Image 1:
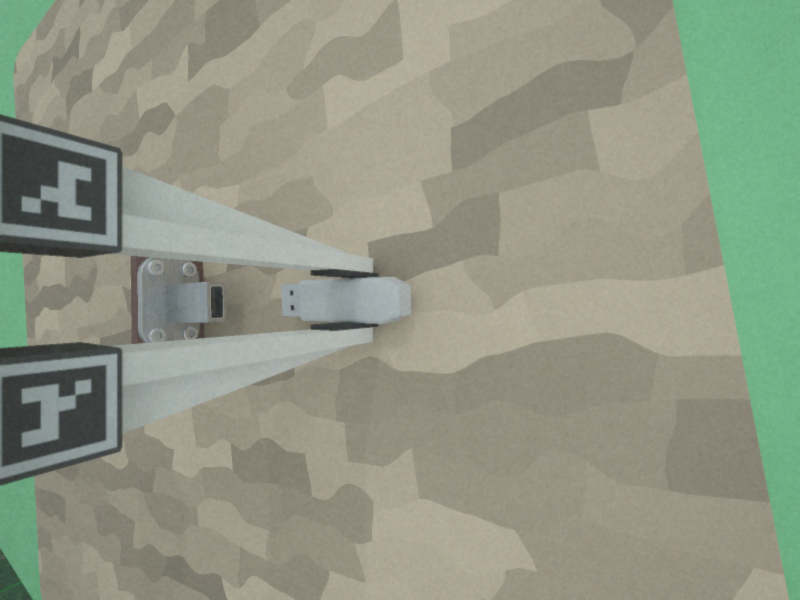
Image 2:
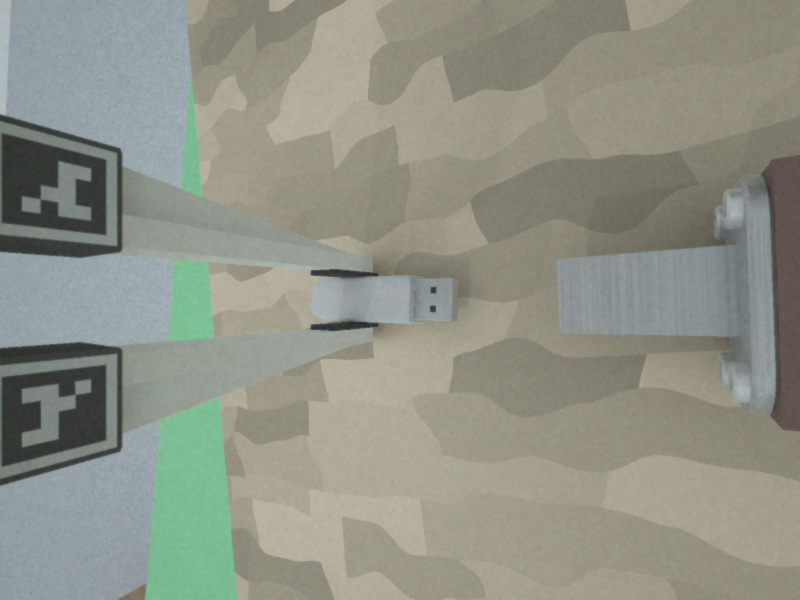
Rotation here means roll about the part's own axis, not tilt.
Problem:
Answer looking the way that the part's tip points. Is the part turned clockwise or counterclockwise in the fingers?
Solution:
counterclockwise

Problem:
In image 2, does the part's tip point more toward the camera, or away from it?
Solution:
toward

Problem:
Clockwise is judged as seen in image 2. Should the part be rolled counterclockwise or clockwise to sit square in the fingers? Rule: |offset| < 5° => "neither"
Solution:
neither
